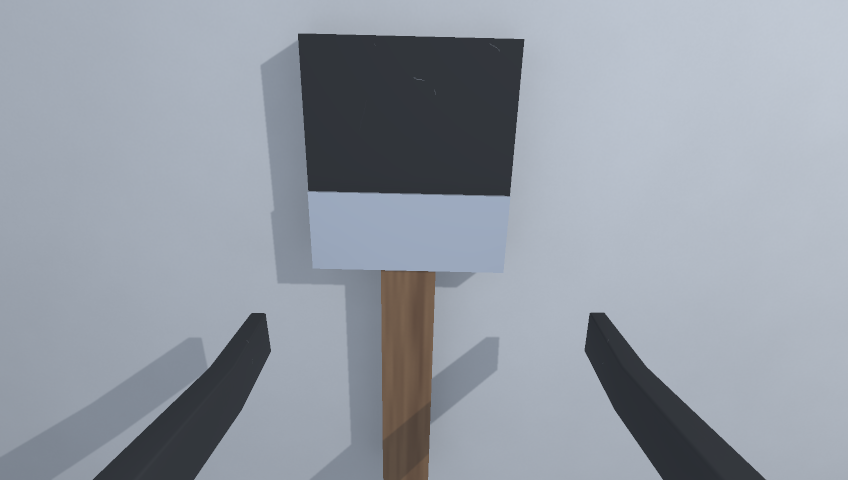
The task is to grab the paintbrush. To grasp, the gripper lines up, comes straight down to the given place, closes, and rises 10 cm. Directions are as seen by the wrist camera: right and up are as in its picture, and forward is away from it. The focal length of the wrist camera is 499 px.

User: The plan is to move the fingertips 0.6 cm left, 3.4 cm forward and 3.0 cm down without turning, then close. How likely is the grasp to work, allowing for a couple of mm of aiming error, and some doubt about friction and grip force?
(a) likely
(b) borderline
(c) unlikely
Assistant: a

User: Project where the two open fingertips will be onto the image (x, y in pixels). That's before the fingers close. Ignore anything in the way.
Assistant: (280, 395) and (542, 394)

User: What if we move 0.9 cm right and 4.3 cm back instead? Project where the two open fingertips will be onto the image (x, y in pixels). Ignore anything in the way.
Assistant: (249, 367) and (686, 366)

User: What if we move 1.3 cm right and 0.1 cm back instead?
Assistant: (309, 333) and (630, 332)

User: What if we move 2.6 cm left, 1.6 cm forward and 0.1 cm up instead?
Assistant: (207, 322) and (494, 321)
